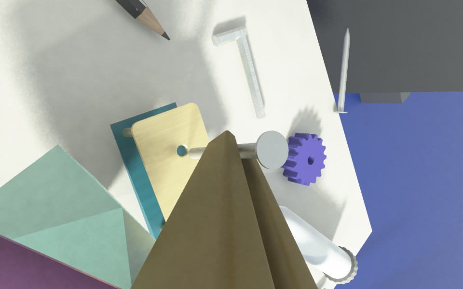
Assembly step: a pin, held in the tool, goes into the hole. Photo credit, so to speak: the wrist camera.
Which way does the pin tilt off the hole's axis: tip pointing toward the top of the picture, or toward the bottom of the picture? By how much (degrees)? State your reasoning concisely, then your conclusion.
Tip at (187, 153)
50 mm back along its center line: (234, 151)
If it were straight, that would be at (250, 158)
The difference has a component of 5.8 px toward the top of the picture
At about 2.63 px/mm, that's 5.8 / 2.63 = 2.2 mm
Its rear end leans asin(2.2 / 50) = 3° that way, so its tip points toward the bottom of the picture
=> Down, 3°

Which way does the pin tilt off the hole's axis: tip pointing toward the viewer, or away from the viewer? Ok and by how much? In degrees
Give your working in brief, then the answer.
Tip at (187, 153)
50 mm back along its center line: (234, 151)
If it were straight, that would be at (250, 158)
The difference has a component of 15.0 px toward the viewer
At about 2.05 px/mm, that's 15.0 / 2.05 = 7.3 mm
Its rear end leans asin(7.3 / 50) = 8° that way, so its tip points away from the viewer
=> Away, 8°

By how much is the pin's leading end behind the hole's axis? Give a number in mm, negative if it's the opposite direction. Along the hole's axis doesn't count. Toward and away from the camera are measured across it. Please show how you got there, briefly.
Tip at (187, 153), hole at (182, 150)
Gap along the axis ≈ 0.2 mm
Pushed straight in, it lands at (187, 153)
Its miss has a component of 5.5 px away from the viewer
Scale that way ≈ 1.74 px/mm
Offset = 5.5 / 1.74 = 3.2 mm
=> +3.2
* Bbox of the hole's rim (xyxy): [177, 145, 187, 156]
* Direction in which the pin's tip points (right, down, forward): [-0.47, 0.04, 0.88]
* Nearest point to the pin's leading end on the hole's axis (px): (182, 150)
